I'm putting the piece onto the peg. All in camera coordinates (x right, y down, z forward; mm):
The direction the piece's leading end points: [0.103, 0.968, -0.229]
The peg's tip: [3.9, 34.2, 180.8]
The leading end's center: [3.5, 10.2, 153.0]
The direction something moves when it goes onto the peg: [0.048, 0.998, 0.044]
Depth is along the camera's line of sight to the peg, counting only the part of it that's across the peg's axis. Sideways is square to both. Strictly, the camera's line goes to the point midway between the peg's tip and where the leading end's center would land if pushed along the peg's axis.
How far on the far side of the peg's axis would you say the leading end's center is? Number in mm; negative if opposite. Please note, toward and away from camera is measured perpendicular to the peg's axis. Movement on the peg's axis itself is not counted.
-27
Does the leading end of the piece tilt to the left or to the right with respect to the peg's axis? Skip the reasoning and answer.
right
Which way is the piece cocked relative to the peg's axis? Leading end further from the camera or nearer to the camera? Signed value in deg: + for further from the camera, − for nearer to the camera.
-16
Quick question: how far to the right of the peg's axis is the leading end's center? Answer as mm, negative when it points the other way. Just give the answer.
1
